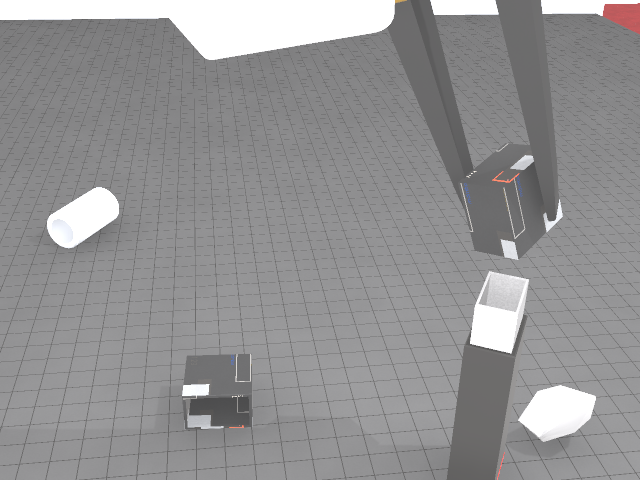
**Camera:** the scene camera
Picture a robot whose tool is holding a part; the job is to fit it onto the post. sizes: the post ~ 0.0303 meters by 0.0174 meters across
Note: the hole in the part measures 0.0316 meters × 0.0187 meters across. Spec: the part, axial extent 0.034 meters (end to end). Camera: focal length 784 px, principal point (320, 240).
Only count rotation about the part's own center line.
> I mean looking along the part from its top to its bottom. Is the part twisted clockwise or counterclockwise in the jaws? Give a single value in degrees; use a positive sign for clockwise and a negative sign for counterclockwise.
24
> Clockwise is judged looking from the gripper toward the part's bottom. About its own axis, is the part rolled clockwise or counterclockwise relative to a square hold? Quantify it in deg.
24 degrees clockwise
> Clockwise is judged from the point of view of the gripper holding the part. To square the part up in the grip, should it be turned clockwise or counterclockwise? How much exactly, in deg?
24 degrees counterclockwise
